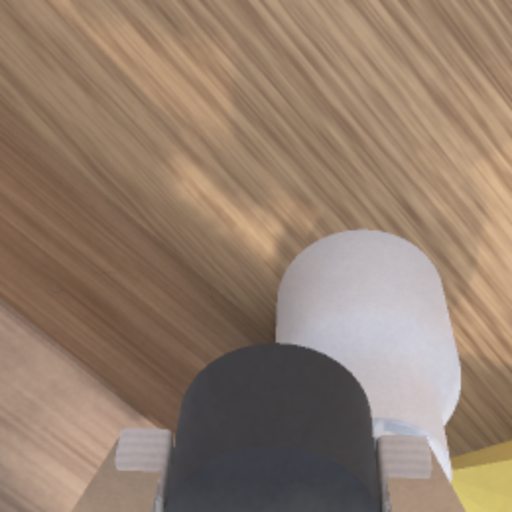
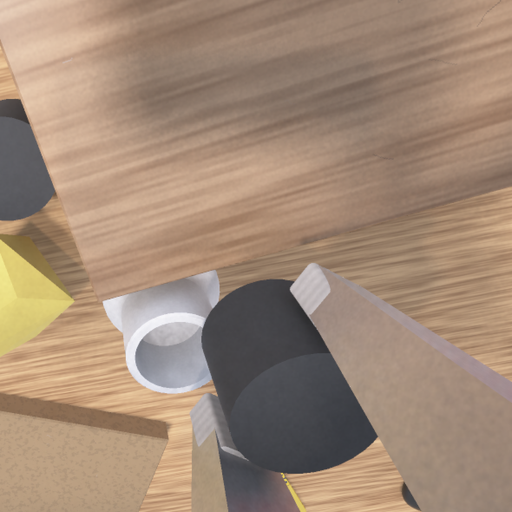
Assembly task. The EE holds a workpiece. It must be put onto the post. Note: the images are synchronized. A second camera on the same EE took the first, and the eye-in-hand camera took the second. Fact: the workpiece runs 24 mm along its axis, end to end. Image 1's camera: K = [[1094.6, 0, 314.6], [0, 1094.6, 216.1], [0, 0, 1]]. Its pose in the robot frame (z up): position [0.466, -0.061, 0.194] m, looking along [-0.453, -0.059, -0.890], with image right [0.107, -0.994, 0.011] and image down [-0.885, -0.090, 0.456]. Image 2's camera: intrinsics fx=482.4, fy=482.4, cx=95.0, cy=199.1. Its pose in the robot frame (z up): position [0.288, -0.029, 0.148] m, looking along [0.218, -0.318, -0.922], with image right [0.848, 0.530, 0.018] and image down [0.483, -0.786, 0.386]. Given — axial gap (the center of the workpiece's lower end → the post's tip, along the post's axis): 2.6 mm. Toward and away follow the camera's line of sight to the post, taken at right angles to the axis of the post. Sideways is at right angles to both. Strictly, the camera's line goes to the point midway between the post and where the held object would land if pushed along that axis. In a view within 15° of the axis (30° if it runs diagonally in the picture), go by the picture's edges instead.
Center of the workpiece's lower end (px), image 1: [275, 422]
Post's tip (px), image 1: [376, 480]
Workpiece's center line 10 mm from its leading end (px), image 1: [274, 464]
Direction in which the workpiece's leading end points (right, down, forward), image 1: [-0.01, -0.46, 0.89]
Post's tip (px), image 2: [176, 356]
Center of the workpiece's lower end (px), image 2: [265, 333]
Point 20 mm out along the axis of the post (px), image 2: [193, 422]
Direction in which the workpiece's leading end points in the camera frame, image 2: [-0.02, -0.39, 0.92]
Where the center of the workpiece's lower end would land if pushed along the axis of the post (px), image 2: [261, 326]
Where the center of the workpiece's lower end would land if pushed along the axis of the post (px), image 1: [276, 411]
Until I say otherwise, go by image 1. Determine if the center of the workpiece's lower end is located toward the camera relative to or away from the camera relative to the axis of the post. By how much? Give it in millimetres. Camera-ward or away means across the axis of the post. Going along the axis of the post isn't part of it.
Toward, 14.5 mm
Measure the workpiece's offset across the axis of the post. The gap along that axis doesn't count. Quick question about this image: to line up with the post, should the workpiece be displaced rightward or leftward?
It should be displaced rightward.
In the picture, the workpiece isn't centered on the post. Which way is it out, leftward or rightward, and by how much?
Leftward, 15.8 mm
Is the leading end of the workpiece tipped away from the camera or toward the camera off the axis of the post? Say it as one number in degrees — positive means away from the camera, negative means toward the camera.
0.0
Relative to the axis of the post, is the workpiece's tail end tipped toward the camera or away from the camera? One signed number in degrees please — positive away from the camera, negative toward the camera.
0.0
